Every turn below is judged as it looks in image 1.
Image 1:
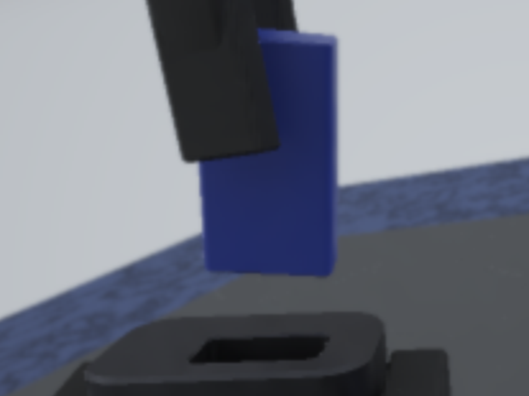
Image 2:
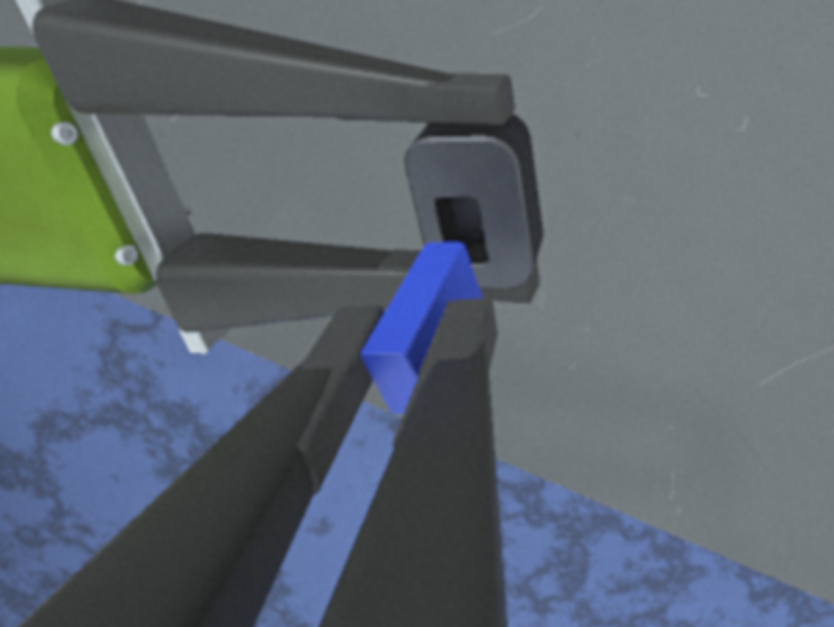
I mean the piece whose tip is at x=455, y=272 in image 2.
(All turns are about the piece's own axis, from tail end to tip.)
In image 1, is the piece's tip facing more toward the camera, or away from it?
Away
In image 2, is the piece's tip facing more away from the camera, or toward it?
Away
